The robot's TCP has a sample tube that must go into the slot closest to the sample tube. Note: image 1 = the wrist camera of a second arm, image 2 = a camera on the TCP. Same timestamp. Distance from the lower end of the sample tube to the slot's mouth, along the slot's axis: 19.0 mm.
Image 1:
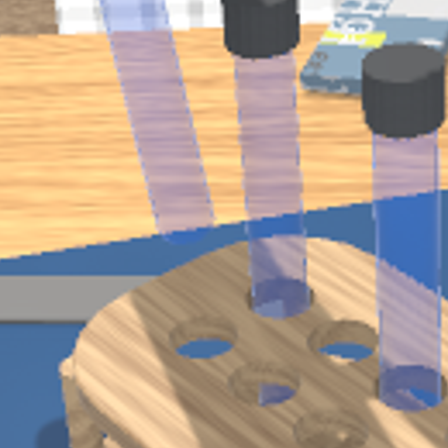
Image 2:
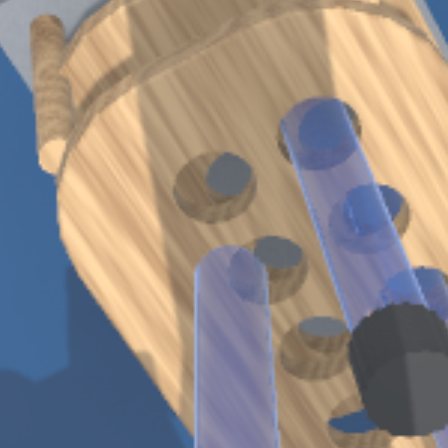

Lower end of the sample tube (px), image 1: (187, 228)
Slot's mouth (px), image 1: (203, 336)
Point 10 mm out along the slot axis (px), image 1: (197, 280)
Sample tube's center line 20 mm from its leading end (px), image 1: (157, 107)
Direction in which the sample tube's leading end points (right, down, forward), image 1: [0.24, 0.81, 0.54]
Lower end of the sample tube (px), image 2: (230, 274)
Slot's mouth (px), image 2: (215, 187)
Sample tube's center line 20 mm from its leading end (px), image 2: (234, 380)
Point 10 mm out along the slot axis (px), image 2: (226, 231)
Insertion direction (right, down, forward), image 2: [-0.05, -0.46, 0.89]
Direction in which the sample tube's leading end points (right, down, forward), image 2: [0.06, -0.44, 0.89]
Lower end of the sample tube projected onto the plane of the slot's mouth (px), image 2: (209, 187)
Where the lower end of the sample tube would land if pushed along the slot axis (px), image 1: (198, 337)
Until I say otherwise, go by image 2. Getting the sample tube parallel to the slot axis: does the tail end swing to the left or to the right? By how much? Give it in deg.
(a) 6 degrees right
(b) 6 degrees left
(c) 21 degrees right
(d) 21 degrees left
a
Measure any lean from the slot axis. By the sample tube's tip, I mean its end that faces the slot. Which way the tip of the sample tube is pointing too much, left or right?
It points too much to the right.
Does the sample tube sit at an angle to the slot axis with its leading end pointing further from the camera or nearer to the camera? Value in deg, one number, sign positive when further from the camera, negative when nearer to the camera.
2
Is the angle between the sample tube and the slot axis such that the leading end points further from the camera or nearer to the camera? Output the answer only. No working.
Further
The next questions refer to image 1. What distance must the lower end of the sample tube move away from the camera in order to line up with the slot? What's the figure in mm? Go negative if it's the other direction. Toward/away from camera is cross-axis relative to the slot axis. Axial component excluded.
0
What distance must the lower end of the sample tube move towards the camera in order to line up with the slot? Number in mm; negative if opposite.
0
